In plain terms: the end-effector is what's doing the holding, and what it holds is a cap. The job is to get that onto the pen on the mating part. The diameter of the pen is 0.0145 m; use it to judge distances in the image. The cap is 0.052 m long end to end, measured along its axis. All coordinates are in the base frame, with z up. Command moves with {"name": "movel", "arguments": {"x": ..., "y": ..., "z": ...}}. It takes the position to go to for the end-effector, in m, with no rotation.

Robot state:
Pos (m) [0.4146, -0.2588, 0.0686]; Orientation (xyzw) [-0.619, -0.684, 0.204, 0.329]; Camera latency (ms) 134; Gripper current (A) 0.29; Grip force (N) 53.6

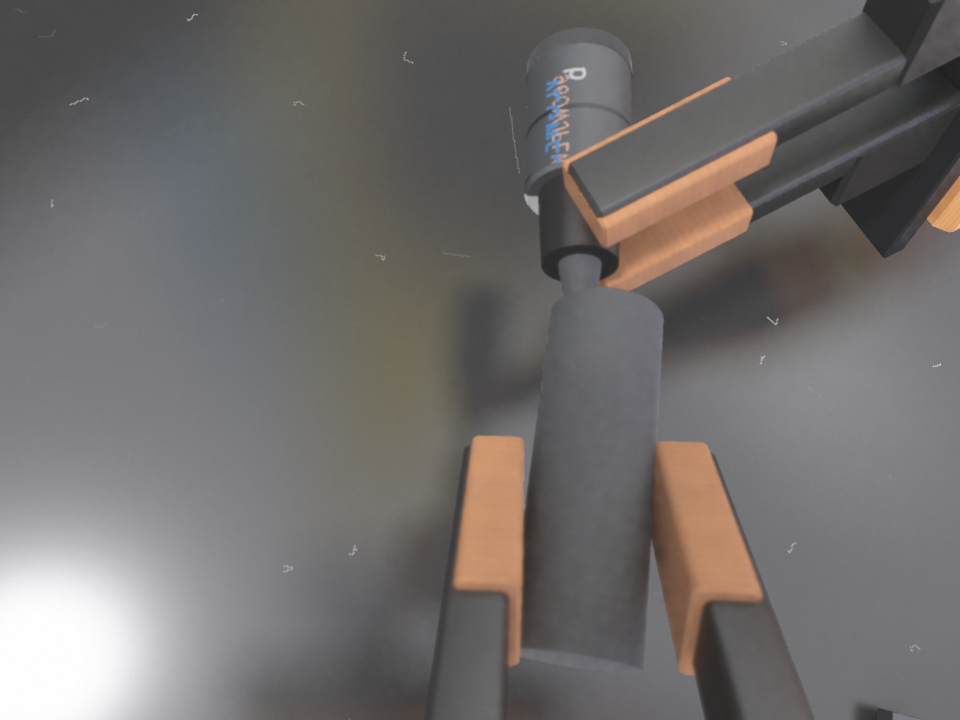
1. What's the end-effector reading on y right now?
-0.2588 m
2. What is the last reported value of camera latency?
134 ms
